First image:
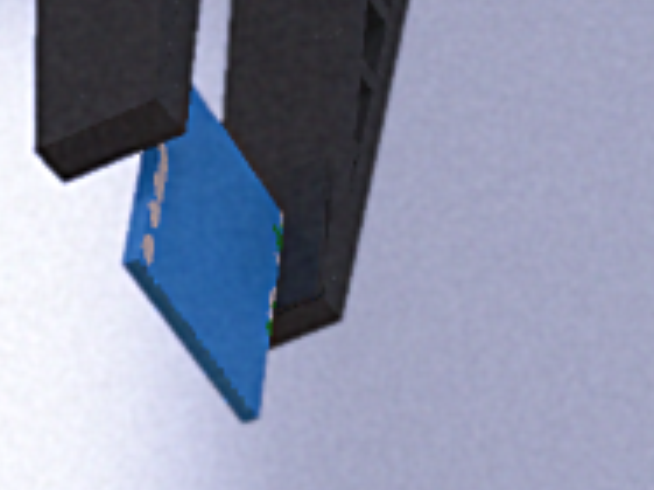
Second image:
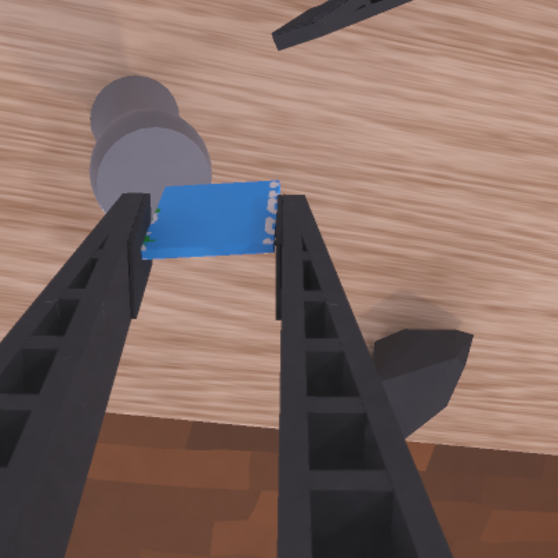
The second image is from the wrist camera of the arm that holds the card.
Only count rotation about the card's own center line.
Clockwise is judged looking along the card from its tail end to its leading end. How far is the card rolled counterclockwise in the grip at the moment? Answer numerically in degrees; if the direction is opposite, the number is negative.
+5
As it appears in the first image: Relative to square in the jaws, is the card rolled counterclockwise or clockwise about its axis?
clockwise
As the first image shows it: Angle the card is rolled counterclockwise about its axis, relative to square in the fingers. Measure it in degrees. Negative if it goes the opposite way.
-5
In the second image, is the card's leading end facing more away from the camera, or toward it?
away
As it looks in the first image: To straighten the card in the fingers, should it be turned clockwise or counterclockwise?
counterclockwise
